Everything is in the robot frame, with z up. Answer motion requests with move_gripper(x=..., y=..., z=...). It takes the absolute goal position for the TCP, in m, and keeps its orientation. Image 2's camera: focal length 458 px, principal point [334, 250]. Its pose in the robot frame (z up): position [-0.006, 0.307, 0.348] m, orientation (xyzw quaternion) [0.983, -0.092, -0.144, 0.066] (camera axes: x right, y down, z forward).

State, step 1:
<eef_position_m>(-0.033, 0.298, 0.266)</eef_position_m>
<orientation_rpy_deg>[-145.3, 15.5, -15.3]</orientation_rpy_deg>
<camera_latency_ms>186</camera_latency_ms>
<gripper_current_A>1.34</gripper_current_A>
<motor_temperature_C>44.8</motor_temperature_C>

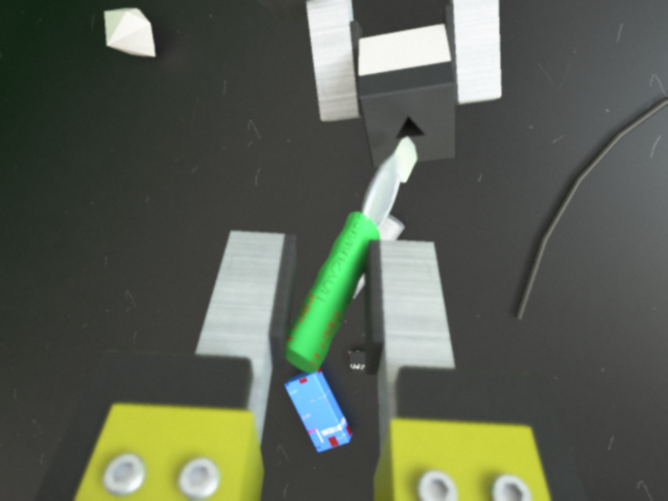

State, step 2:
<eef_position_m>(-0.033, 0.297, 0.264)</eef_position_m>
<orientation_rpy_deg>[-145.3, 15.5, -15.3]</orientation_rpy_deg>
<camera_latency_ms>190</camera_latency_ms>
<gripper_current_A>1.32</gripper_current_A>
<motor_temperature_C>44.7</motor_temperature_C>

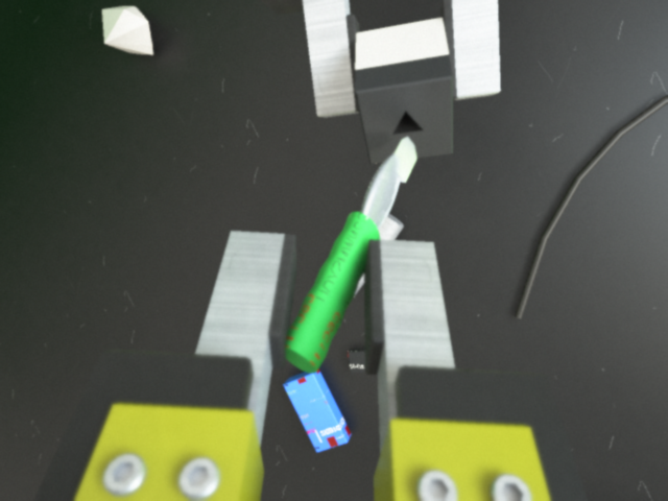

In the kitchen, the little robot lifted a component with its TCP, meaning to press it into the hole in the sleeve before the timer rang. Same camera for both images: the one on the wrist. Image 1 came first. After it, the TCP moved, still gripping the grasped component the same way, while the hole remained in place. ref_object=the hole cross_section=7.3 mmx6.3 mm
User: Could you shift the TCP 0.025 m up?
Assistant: move_gripper(x=-0.033, y=0.297, z=0.289)
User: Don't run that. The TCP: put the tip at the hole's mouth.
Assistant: move_gripper(x=-0.033, y=0.301, z=0.262)
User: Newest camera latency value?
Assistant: 190 ms
